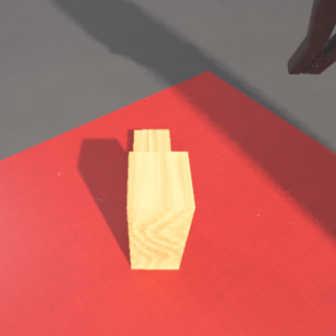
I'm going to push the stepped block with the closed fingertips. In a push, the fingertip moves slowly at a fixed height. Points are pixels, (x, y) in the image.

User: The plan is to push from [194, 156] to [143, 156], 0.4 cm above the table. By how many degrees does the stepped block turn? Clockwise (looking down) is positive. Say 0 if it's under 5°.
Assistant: -27
